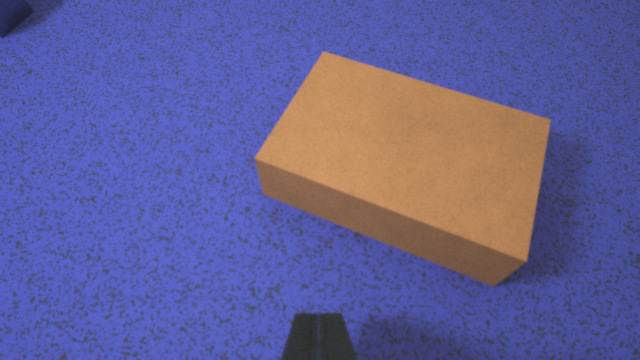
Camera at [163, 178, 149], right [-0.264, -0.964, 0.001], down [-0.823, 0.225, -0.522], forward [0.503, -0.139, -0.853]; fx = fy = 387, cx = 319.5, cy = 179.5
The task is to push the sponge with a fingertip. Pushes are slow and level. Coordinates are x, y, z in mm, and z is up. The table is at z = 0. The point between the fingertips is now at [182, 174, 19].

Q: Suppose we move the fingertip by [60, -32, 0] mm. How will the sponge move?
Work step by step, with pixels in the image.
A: The push goes from [318, 344] to [355, 167].
In the image, it goes mostly up.
The center of mass is at [401, 158]. Projected to the push's height, it's at [403, 151].
The push's line passes left of the center of mass.
Pushing up, left of the center of mass, turns it clockwise.
Answer: It slides, and turns clockwise by about 15° (seen from above).
